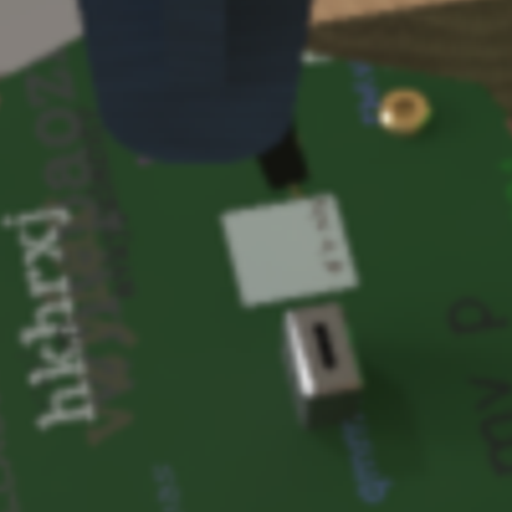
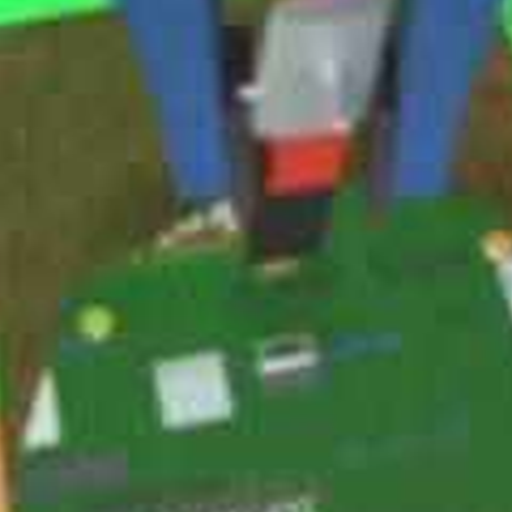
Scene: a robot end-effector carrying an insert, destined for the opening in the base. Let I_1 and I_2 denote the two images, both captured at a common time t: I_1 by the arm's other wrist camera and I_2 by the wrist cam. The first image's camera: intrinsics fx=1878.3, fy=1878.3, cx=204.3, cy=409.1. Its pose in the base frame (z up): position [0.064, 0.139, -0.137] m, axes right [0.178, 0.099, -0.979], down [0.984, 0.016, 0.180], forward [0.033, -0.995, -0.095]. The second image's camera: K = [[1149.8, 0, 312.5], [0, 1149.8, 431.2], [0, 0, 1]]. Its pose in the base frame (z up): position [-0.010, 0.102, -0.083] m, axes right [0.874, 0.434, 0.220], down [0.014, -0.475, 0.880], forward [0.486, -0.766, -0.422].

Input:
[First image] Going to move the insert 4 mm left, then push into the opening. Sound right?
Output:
Not yet. That move goes the wrong way. Swing the insert's tail end 12° right and 8° away from the camera, pivoting on its leading end. Shift the insert 4 mm right. Then slide it straight in.
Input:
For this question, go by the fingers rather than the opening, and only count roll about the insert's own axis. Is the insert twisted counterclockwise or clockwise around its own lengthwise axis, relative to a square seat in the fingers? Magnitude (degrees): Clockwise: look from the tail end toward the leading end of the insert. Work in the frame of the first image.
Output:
Hard to tell from this view: somewhere between 12° clockwise and 17° counterclockwise. A closer look or another angle would help.
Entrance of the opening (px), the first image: (324,346)
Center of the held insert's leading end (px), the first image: (293,177)
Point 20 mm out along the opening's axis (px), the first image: (342,225)
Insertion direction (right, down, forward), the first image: [-0.01, 0.43, 0.91]
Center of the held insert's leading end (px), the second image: (277,269)
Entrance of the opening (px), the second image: (285,348)
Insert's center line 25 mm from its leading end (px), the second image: (295,181)
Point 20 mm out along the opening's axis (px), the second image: (281,270)
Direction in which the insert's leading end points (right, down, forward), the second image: [-0.10, 0.21, 0.97]
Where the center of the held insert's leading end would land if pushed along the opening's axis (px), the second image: (283,373)
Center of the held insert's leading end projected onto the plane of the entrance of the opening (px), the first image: (277,341)
